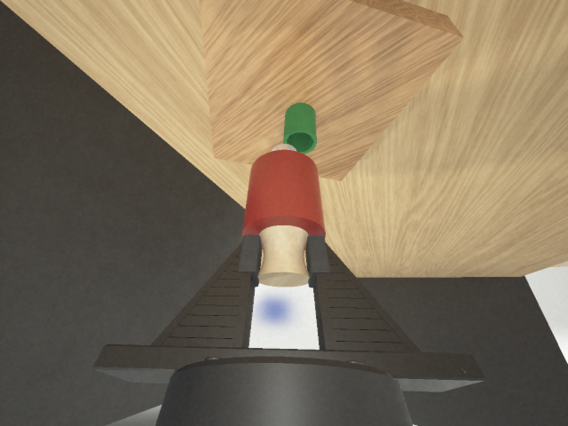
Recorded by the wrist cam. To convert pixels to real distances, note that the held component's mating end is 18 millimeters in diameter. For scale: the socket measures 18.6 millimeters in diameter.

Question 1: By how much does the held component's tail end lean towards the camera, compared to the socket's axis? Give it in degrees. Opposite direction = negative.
6.1
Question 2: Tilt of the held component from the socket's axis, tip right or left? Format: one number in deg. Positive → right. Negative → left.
-2.6
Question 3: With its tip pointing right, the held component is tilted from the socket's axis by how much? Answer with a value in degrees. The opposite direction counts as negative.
-2.6
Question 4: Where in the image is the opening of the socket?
[299, 143]
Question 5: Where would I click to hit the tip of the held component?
[284, 153]
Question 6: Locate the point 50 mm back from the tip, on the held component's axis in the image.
[283, 216]
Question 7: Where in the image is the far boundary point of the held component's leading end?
[284, 162]
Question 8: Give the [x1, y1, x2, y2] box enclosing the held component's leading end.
[271, 143, 296, 162]
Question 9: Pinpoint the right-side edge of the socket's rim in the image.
[313, 143]
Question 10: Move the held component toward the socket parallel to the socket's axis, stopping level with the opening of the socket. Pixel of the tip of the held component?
[284, 142]
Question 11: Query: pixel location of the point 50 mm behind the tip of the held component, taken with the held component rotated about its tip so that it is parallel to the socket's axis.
[279, 220]
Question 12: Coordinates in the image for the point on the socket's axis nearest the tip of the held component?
[299, 154]
